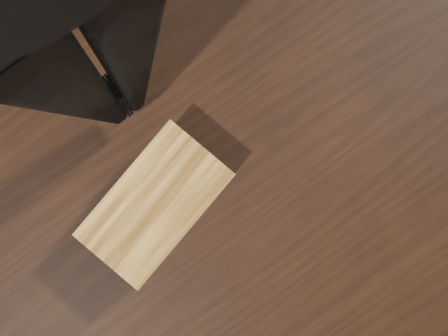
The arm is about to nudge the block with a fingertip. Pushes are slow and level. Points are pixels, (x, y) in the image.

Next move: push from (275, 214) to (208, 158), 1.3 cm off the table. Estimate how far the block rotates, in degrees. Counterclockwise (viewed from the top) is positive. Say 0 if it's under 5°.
26
